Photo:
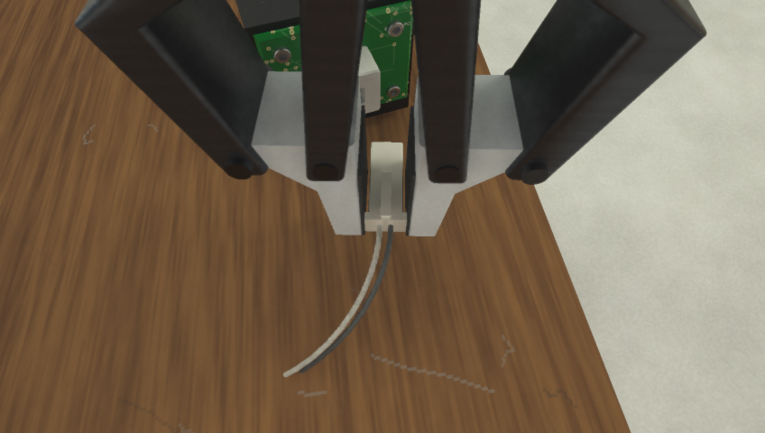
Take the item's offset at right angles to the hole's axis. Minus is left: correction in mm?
-3 mm
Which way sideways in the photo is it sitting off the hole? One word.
right
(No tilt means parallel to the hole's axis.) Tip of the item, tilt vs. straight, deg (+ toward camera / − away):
-6°
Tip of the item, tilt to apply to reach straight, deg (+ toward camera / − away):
6°
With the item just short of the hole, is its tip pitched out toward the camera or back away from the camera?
Back away from the camera
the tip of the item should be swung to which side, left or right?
left
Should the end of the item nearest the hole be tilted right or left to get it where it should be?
left
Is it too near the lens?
No
